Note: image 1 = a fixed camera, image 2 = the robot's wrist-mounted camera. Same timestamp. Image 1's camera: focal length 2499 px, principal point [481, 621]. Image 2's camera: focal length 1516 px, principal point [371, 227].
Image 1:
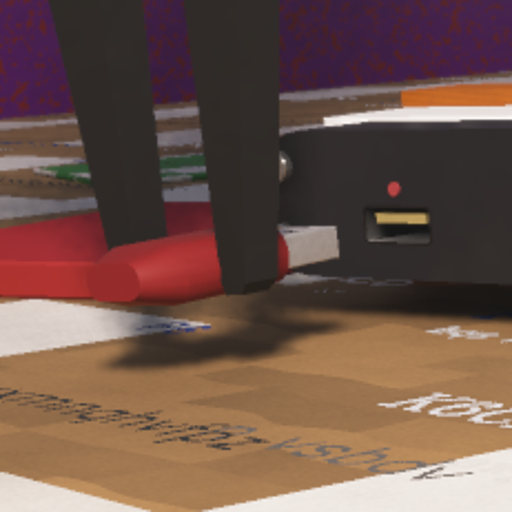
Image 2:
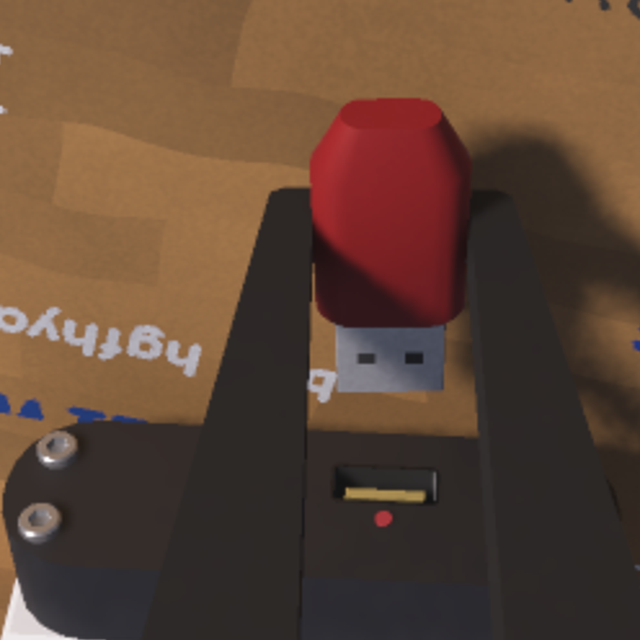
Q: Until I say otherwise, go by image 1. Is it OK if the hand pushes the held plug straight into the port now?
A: Not yet. Turn the held plug 3° clockwise, as seen from its tail end. Then guide it straight in.
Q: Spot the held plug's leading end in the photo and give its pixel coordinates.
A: [307, 242]
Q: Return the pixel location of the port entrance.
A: [397, 225]
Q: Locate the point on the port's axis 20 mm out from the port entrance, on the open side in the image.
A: [303, 241]
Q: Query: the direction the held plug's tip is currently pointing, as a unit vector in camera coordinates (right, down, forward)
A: [0.61, -0.25, 0.75]
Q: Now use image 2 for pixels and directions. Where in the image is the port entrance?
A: [385, 484]
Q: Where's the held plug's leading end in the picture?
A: [389, 378]
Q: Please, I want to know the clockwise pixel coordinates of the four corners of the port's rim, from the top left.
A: [335, 466], [436, 470], [435, 503], [332, 498]
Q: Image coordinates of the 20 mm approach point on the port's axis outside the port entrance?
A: [390, 375]
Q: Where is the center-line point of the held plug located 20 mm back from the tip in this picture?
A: [390, 249]
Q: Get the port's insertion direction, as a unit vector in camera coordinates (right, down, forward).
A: [-0.02, 0.73, 0.68]
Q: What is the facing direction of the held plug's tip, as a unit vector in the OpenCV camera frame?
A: [0.01, 0.74, 0.67]
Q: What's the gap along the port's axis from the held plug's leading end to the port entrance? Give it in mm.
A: 19.3 mm
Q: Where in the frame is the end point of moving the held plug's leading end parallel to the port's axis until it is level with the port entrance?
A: [385, 483]
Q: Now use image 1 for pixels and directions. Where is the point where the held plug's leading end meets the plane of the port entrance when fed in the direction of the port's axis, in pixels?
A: [397, 226]
